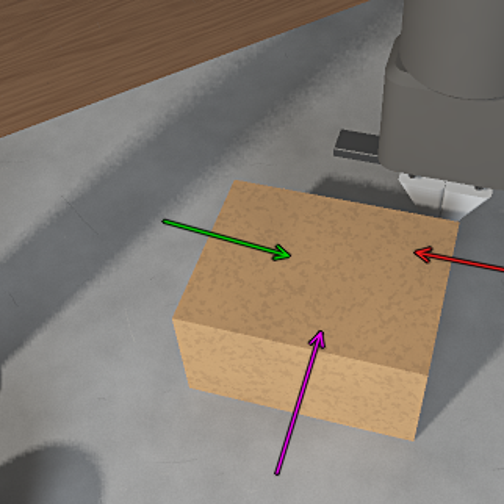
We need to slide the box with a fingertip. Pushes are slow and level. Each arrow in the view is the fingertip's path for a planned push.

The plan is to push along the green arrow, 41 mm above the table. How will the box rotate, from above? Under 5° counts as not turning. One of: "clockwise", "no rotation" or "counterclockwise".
clockwise
